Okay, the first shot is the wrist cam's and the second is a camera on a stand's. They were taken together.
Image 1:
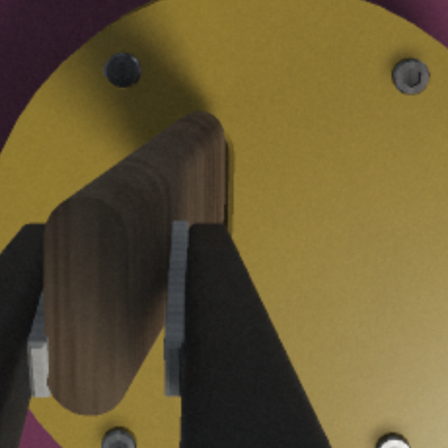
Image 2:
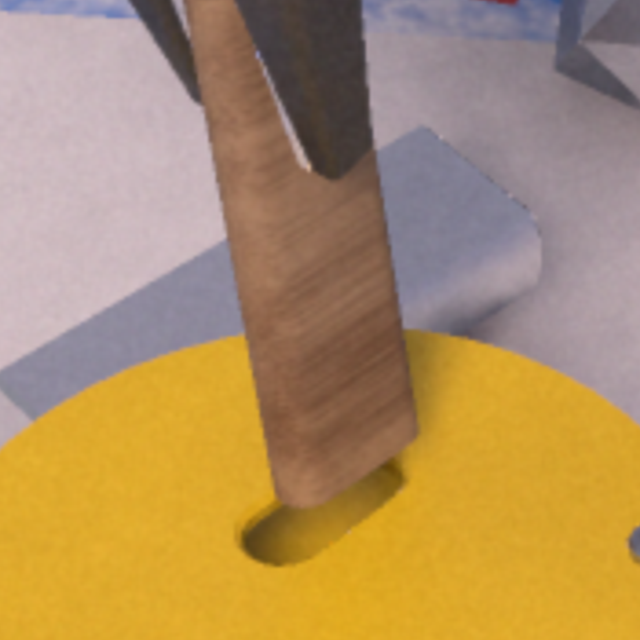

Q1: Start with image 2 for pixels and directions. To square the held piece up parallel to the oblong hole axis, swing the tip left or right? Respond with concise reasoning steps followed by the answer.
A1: Tip at (347, 459)
30 mm back along its center line: (312, 257)
If it were straight, that would be at (328, 277)
The difference has a component of 13.7 px left
At about 8.42 px/mm, that's 13.7 / 8.42 = 1.6 mm
Its rear end leans asin(1.6 / 30) = 3° that way, so its tip points right
=> Left

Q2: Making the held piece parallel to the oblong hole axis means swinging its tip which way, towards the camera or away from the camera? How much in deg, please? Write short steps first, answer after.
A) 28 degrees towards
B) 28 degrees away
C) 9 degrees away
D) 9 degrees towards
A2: If it were straight, the held piece would be seen about 46° from end-on
It's seen about 55° from end-on
Its rear end leans 55 - 46 = 9° away from the camera, so its tip points towards the camera
=> C

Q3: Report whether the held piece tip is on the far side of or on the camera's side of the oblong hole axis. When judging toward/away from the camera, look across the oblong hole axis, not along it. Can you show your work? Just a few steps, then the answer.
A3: Image 2: tip at (347, 459), oblong hole at (323, 500)
Image 1: tip at (199, 174), oblong hole at (198, 192)
Let g be the gap along the axis, d the offset away from image 2's camera, and s the offset to the right in image 2
s ≈ 3.5 mm
In image 2 it looks 4.7 mm out along the axis: 0.71 g + 0.7 d = 4.7
In image 1 it looks -3.1 mm out along the axis: 0.26 g - 0.59 d - 0.76 s = -3.1
Solving: g = 4.1 mm, d = 2.6 mm
=> Far side
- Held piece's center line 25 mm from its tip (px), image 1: (172, 206)
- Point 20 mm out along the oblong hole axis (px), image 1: (196, 225)
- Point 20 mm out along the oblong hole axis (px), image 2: (310, 382)
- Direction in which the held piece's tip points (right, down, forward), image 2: [0.12, 0.85, 0.51]
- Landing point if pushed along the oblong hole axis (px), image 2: (349, 483)
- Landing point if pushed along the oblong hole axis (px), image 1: (200, 168)
